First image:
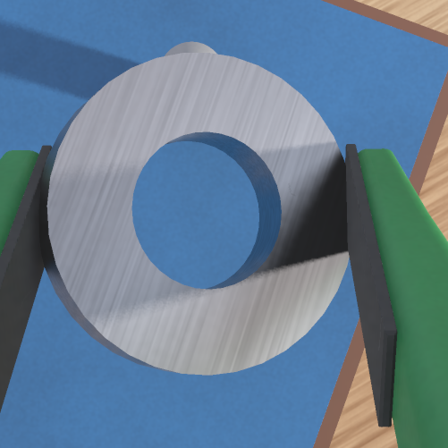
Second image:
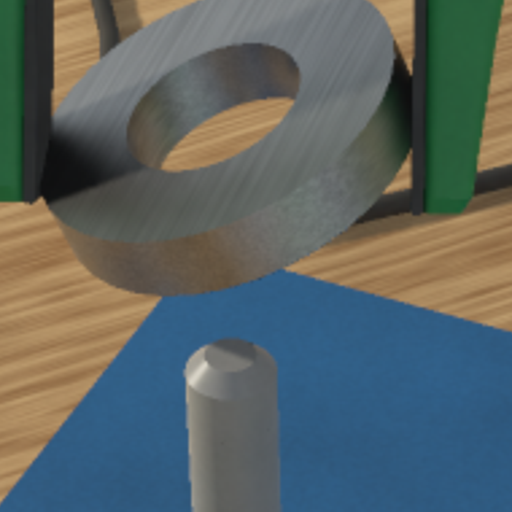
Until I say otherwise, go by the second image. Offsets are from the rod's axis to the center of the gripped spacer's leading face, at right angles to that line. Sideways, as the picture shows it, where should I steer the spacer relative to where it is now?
Further left

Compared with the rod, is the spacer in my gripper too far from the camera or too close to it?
It's too far from the camera.

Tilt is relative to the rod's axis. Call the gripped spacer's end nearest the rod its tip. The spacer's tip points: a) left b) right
b

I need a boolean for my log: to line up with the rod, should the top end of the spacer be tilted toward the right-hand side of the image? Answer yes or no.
yes

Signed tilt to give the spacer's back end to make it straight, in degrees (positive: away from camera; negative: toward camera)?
+2°

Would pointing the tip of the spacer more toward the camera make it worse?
No

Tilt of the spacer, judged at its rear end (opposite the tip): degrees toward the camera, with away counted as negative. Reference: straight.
2°
